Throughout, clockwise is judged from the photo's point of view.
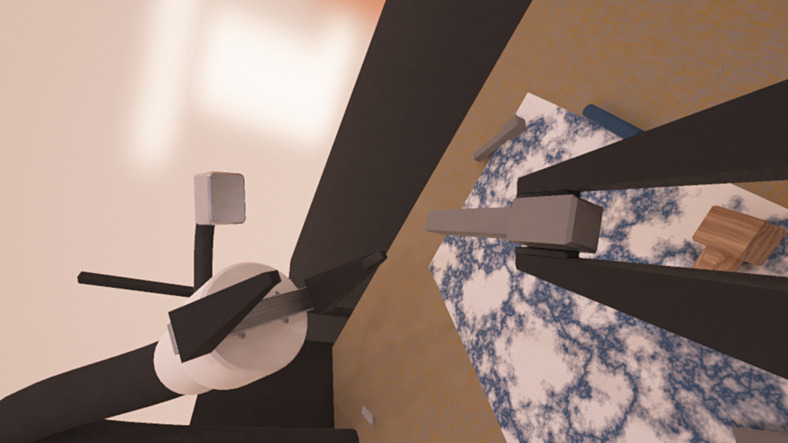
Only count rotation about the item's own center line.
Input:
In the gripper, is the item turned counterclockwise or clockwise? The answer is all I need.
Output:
Clockwise
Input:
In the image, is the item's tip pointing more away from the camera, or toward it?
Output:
Away
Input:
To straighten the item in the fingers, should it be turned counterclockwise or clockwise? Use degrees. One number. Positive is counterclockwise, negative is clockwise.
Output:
+12
